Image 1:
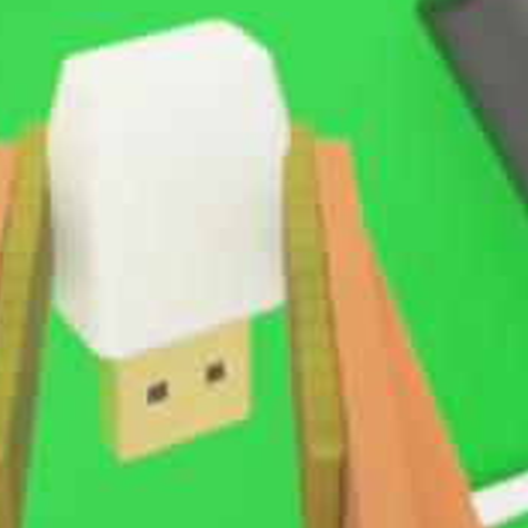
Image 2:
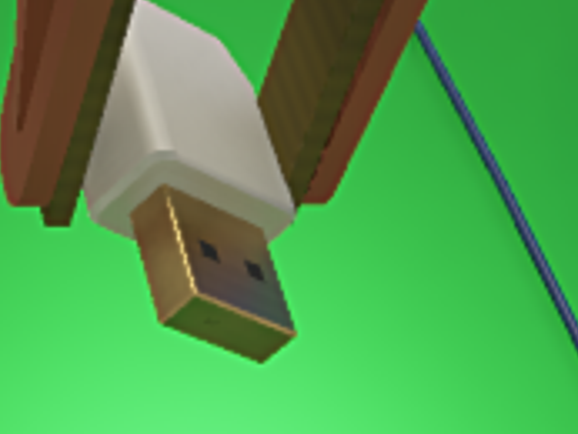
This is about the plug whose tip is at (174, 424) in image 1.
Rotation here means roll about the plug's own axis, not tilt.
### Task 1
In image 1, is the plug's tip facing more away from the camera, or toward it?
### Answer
Away
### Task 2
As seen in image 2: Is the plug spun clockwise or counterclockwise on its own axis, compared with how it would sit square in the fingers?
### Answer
Clockwise
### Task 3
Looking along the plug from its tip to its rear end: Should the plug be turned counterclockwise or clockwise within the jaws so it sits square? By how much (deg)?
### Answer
Counterclockwise, 28.9 degrees
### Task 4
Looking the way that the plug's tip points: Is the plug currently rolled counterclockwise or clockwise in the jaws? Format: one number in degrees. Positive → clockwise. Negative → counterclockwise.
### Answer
-28.9
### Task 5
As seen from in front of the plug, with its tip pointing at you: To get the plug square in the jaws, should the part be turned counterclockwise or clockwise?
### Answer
Counterclockwise
